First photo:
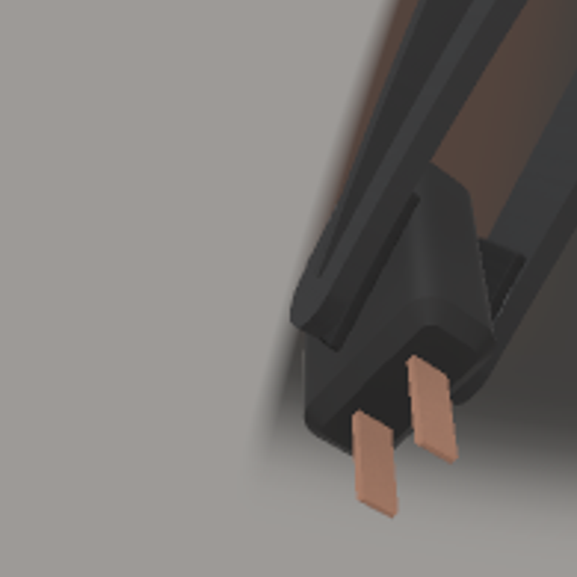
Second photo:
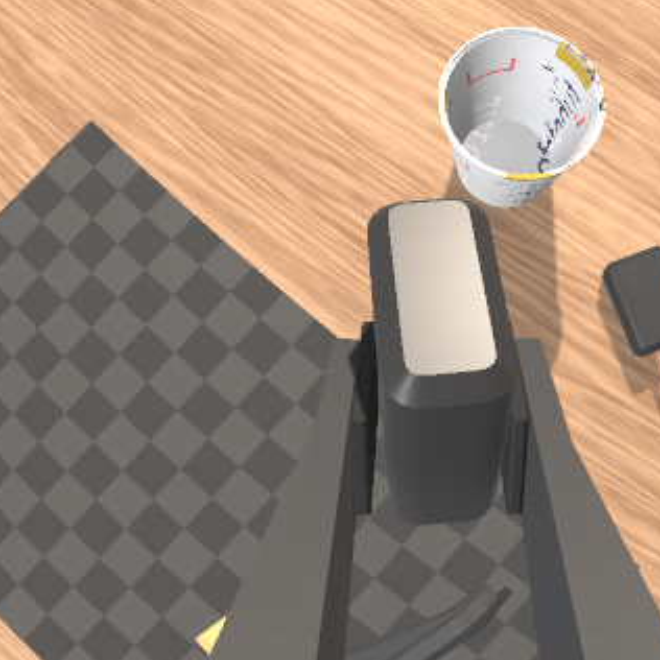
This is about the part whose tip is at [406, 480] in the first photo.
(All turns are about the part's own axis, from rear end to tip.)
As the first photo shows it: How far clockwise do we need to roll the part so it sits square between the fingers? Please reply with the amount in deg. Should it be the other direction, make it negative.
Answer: -6
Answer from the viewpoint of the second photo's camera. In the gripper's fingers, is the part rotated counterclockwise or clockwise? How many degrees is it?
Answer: Counterclockwise, 6°
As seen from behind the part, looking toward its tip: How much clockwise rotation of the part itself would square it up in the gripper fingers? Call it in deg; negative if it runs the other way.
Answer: 6
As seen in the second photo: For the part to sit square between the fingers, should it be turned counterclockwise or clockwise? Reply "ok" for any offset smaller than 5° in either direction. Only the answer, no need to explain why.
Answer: Clockwise
